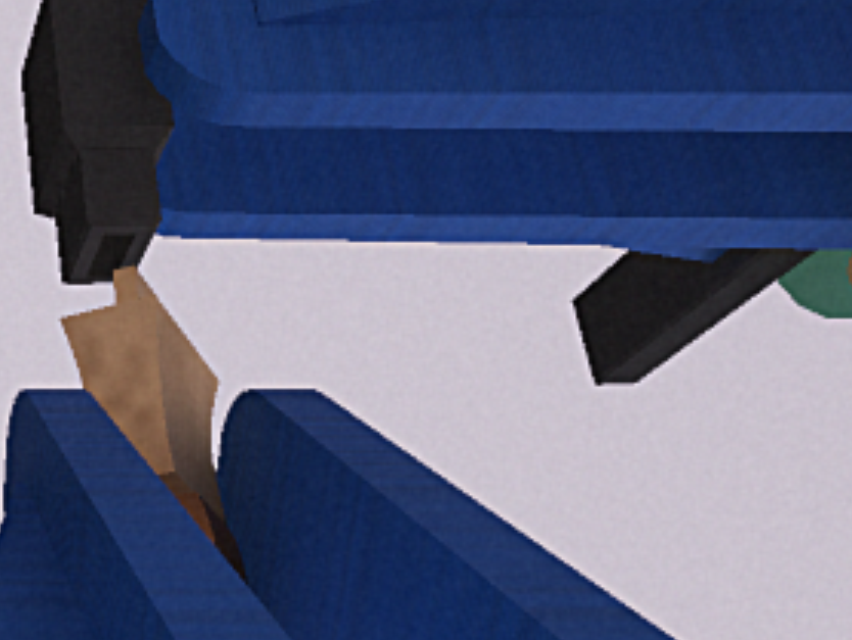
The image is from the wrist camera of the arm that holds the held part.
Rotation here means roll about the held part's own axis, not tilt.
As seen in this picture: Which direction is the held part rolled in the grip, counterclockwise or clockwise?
Counterclockwise
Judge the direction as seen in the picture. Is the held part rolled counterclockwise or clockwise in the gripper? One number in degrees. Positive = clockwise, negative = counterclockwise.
-31.2
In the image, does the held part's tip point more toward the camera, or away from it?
Away
